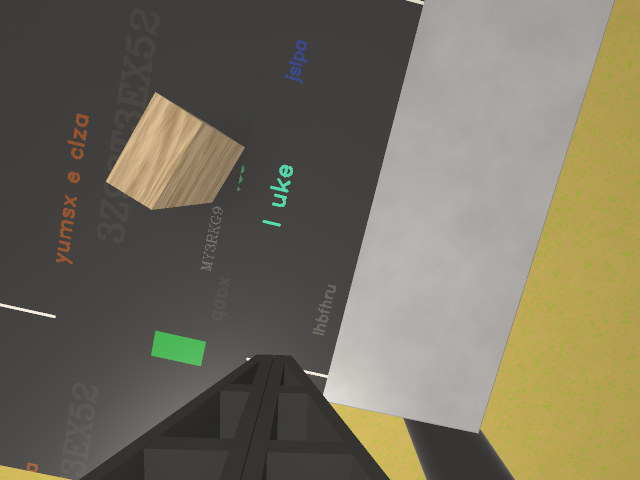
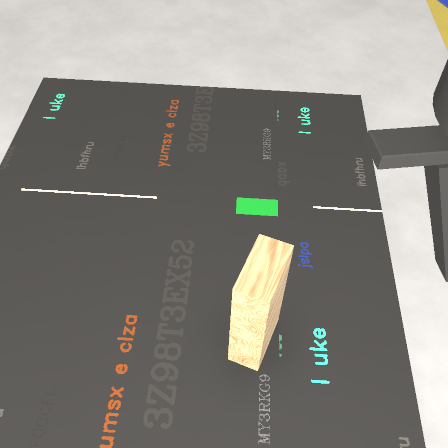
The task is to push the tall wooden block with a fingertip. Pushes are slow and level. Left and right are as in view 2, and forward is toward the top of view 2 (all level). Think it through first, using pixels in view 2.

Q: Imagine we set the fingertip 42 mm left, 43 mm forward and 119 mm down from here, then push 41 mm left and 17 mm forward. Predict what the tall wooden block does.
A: Center of mass: (258, 306)
Path: (308, 316) to (248, 294)
The push is 61 mm up, and the edge of the base is 12 mm past the center of mass.
Tipping takes table friction over about 0.2, and most tables have more.
Answer: It starts to tip over.
